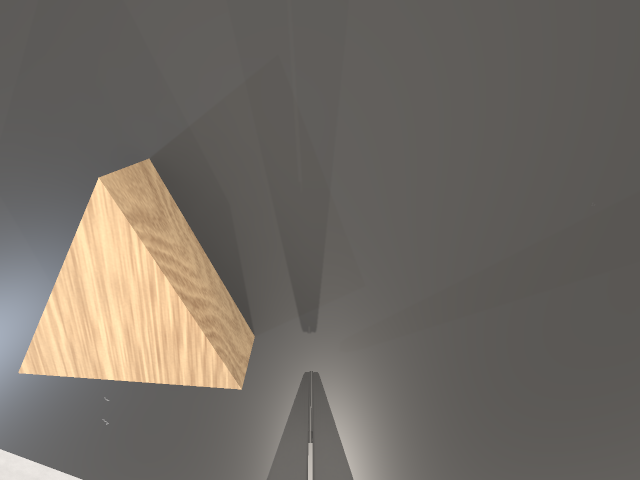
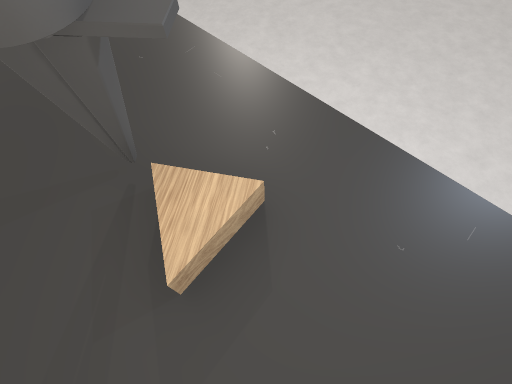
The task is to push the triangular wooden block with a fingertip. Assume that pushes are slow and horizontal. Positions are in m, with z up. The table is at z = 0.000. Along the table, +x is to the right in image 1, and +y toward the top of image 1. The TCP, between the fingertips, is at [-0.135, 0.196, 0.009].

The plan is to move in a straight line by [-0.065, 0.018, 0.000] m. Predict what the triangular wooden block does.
It slides along with almost no turn.

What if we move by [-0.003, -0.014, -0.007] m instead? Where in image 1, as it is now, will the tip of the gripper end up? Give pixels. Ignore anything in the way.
[305, 388]

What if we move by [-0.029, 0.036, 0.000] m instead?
[230, 305]

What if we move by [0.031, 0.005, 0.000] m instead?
[386, 365]
